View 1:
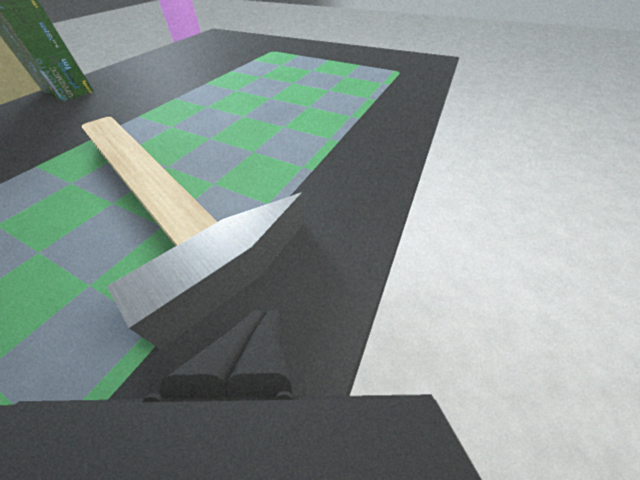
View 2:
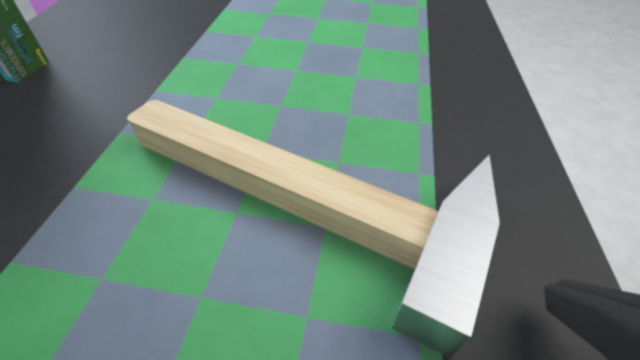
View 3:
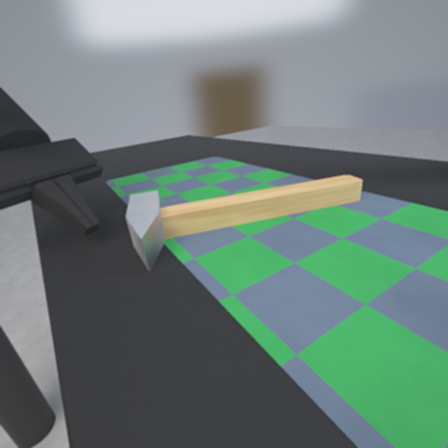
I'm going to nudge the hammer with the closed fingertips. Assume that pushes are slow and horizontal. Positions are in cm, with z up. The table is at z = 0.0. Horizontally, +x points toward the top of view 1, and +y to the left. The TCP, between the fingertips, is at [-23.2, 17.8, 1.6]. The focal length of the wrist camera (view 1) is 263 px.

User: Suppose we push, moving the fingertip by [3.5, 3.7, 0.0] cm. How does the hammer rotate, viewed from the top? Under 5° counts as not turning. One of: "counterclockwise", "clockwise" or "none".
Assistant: none
